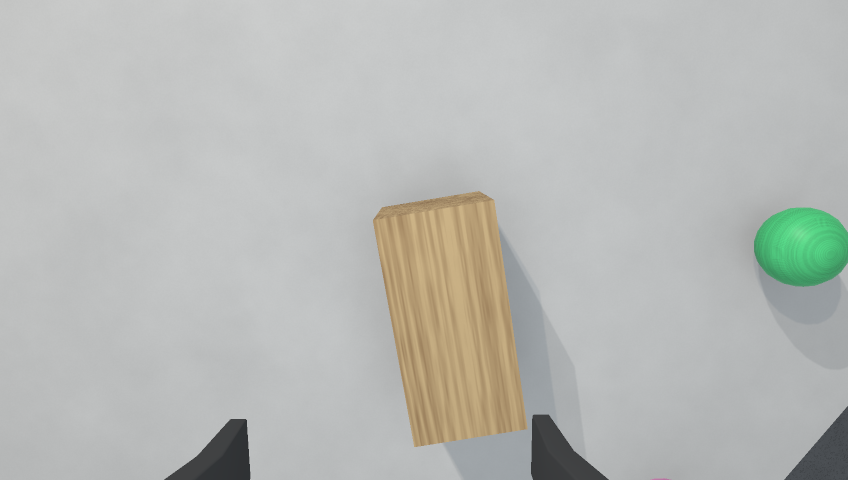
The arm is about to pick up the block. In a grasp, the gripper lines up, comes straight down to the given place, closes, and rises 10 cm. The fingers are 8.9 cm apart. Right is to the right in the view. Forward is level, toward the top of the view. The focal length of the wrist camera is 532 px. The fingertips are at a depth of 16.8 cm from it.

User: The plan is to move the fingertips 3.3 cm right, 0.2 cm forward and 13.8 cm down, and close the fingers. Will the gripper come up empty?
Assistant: No

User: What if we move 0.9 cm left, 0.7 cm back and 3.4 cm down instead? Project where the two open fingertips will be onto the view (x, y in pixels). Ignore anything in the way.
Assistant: (254, 416) and (488, 413)

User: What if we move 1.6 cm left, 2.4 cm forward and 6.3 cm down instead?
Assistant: (255, 317) and (465, 314)

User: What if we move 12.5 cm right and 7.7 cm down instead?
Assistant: (574, 356) and (766, 353)
